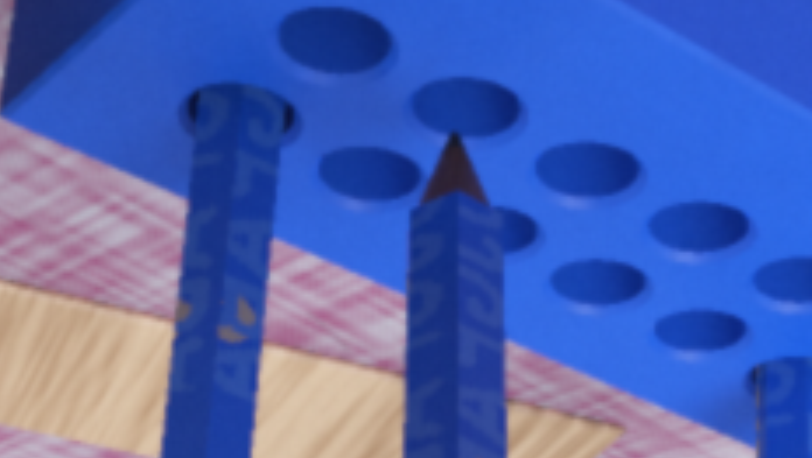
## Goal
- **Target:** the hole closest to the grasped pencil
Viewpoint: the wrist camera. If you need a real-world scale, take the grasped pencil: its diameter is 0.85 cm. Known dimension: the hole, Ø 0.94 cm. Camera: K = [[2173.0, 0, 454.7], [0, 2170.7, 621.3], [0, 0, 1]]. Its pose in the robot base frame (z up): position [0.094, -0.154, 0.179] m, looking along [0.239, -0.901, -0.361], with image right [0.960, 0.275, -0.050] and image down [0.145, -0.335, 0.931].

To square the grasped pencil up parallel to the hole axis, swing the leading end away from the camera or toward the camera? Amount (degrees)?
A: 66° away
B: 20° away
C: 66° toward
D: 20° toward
D
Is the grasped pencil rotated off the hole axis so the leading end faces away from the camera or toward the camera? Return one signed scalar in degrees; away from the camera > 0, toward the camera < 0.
20
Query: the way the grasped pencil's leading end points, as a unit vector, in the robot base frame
[0.05, -0.34, -0.94]
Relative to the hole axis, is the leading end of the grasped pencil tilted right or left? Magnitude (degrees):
2° left
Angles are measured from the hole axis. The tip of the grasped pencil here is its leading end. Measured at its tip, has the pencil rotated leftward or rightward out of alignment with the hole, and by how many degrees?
Leftward, 2°
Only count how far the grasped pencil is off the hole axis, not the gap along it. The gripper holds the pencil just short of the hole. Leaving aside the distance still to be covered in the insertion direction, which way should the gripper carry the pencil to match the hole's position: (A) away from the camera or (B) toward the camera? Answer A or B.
A
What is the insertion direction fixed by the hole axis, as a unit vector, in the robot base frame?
[0.00, 0.00, -1.00]
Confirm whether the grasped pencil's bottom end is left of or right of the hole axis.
Left
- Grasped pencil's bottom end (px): (454, 135)
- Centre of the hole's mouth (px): (465, 114)
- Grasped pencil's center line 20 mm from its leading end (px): (454, 288)
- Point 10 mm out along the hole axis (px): (459, 215)
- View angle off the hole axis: 56°
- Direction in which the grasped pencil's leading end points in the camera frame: [0.00, -0.75, 0.66]
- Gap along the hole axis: 3.5 mm
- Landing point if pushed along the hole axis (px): (456, 99)
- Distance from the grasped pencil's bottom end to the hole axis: 2.3 mm
